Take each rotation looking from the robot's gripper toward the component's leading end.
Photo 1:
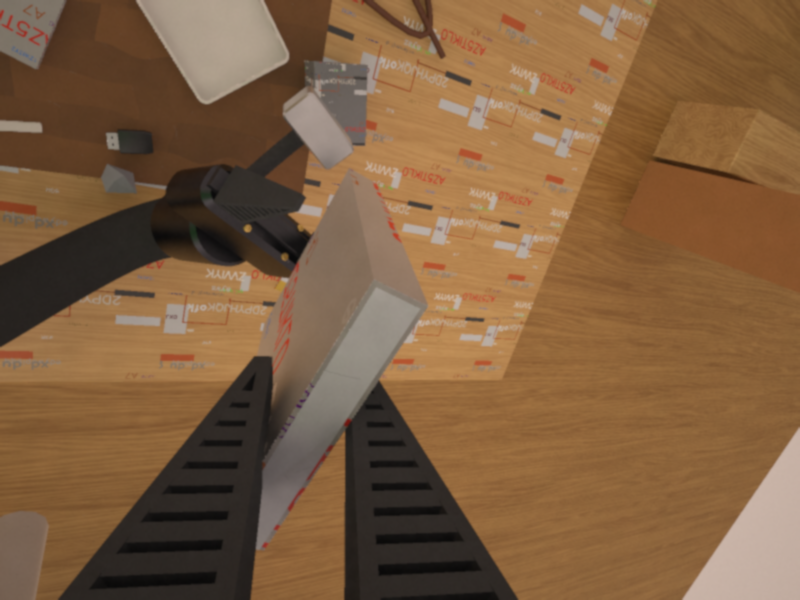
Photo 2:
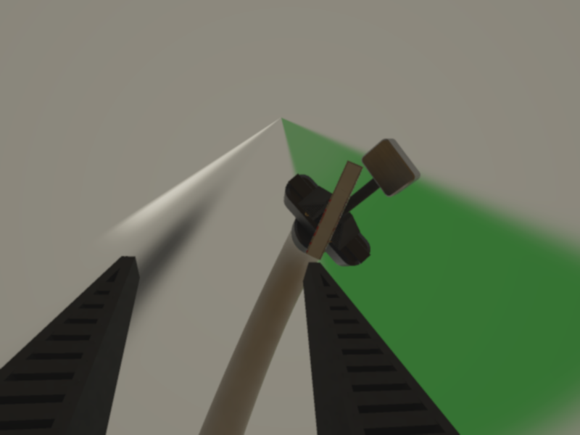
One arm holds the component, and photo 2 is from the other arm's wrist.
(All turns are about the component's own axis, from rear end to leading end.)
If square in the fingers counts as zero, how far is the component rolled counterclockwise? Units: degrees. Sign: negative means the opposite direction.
-24
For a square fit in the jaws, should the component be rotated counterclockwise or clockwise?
counterclockwise
